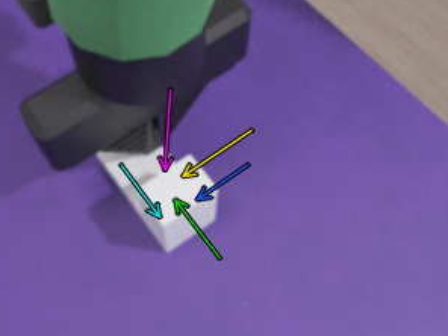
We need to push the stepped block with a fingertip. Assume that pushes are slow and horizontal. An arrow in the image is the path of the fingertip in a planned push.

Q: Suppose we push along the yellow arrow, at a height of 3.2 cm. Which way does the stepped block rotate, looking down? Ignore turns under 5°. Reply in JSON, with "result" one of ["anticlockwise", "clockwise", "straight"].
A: {"result": "straight"}
